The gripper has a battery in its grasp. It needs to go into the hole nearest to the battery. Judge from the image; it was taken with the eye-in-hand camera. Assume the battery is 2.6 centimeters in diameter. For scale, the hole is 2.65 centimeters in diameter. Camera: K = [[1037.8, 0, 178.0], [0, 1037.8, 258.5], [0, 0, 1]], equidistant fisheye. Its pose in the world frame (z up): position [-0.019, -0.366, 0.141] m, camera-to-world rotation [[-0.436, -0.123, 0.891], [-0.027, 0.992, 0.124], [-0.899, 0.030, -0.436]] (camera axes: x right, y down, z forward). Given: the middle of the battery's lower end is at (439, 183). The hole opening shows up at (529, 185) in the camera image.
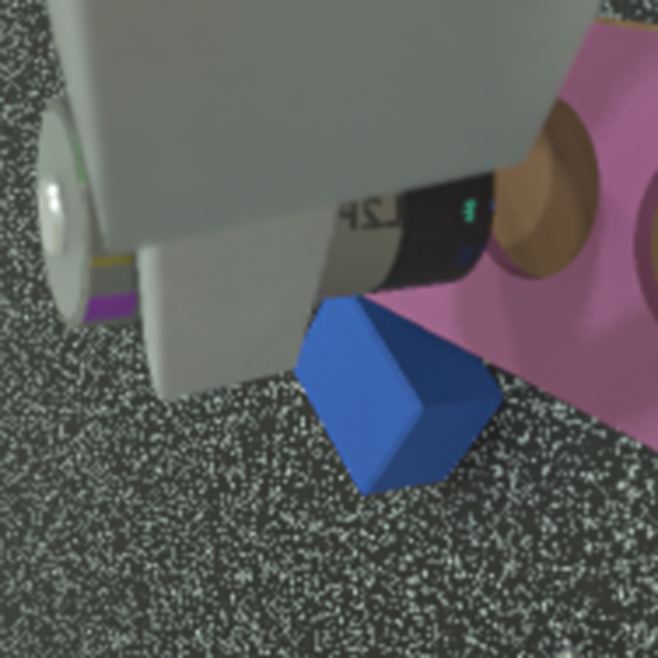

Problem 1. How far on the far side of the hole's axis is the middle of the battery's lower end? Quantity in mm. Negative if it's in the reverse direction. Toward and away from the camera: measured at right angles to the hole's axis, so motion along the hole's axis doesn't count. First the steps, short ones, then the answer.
Tip at (439, 183), hole at (529, 185)
Gap along the axis ≈ 16.7 mm
Pushed straight in, it lands at (529, 185)
Its miss has a component of 0.5 px further from the camera
Scale that way ≈ 5.01 px/mm
Offset = 0.5 / 5.01 = 0.1 mm
Answer: +0.1

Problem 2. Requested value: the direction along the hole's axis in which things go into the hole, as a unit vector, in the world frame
[0.00, 0.00, -1.00]

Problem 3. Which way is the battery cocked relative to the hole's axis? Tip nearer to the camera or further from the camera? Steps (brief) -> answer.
If it were straight, the battery would be seen about 50° from end-on
It's seen about 57° from end-on
Its back end leans 57 - 50 = 7° further from the camera, so its tip points nearer to the camera
Answer: Nearer

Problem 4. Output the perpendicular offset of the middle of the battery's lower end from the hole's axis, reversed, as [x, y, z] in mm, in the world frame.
[-0.1, -0.1, 0.0]

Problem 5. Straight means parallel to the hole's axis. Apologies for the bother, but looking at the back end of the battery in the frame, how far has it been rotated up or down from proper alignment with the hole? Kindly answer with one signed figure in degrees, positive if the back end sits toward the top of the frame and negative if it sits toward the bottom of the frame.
-4°

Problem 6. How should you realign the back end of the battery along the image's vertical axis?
Tilt it up
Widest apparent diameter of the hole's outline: 189 px
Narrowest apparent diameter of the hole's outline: 132 px
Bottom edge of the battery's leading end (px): (443, 283)
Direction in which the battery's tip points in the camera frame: [0.95, -0.09, 0.31]
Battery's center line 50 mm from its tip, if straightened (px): (73, 181)
